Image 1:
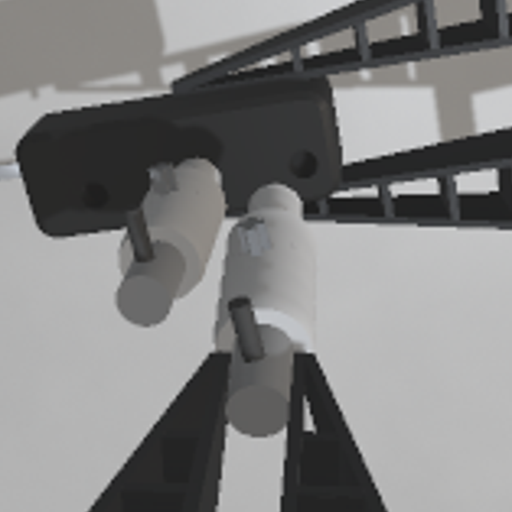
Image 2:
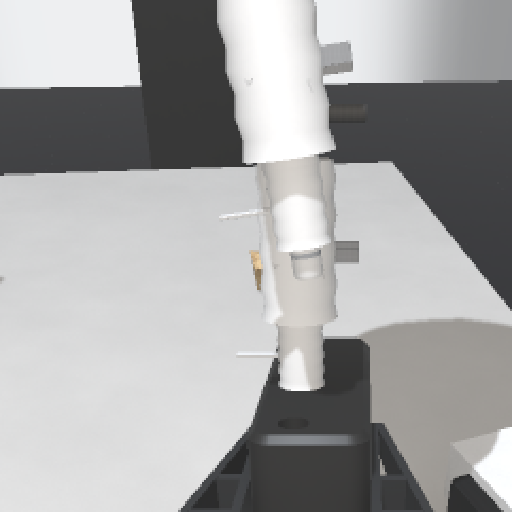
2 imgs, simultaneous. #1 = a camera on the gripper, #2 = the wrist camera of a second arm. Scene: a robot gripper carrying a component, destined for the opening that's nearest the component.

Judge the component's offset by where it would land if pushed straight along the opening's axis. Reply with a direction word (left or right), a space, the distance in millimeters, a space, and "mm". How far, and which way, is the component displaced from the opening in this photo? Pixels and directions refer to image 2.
right 3.4 mm
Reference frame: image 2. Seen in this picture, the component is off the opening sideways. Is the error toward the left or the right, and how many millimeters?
Toward the right, 3.4 mm
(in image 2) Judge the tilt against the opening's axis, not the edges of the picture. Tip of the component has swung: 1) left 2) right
2
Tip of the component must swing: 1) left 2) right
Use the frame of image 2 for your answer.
1
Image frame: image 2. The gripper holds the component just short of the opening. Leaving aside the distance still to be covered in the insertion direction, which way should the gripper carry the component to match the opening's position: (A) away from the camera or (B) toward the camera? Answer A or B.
B
